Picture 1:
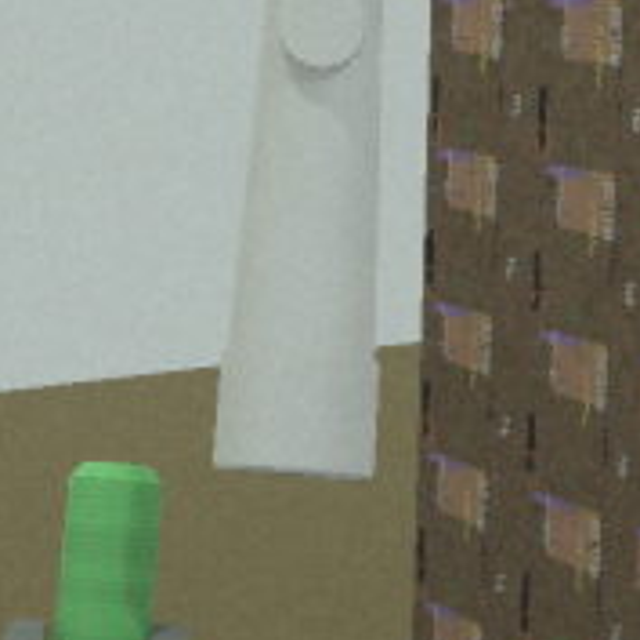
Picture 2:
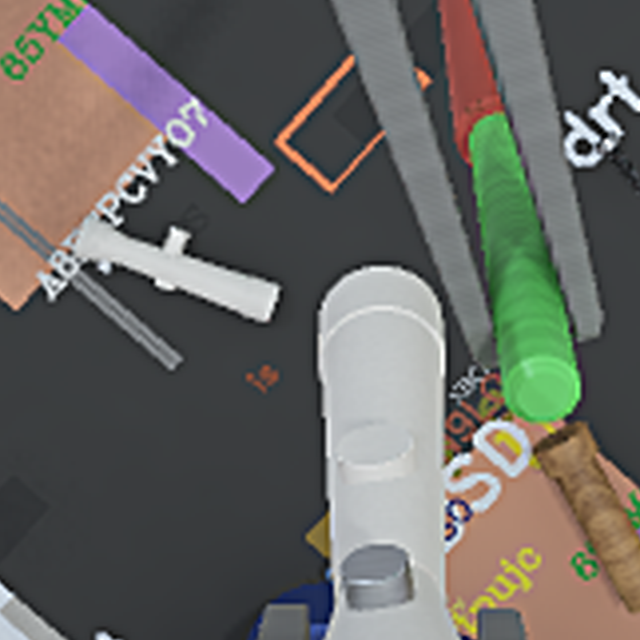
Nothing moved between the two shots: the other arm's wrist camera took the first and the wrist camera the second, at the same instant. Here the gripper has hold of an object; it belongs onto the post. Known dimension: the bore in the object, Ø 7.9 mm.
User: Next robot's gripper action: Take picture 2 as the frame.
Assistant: Shift the object 0.0143 m right and 0.0098 m away from the camera. Then push it straight on.
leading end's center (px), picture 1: [292, 474]
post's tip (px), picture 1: [118, 463]
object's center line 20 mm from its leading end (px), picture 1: [311, 196]
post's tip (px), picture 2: [542, 396]
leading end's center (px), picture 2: [380, 320]
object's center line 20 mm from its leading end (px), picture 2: [384, 432]
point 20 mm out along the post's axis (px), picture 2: [563, 515]
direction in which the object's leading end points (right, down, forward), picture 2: [-0.01, -0.37, 0.93]
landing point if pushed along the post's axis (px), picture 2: [380, 319]
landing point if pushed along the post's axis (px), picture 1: [292, 477]
